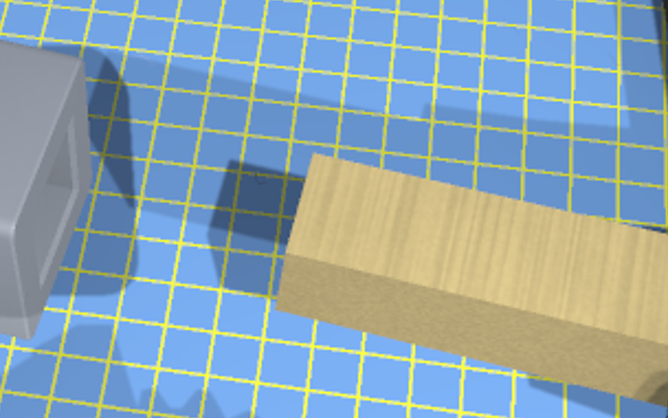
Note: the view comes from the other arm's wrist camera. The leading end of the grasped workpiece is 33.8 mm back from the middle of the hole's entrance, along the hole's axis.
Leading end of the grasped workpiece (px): [293, 232]
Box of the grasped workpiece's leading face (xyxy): [274, 152, 313, 309]

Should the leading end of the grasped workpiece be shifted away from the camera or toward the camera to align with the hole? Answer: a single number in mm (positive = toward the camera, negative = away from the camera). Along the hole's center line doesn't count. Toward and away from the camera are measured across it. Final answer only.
-2.0

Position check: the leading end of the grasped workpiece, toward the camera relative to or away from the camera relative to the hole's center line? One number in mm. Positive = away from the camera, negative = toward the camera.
-2.0

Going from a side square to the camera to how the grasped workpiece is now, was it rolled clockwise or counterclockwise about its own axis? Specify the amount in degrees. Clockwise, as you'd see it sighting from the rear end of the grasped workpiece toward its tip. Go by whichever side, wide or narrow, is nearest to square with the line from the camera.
31° clockwise
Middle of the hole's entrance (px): [56, 204]
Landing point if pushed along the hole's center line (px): [59, 176]
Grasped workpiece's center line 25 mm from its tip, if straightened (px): [475, 276]

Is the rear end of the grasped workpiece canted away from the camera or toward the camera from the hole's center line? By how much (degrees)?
1° away

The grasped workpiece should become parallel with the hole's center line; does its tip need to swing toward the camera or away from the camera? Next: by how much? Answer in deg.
1° away
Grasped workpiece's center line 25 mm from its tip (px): [475, 276]
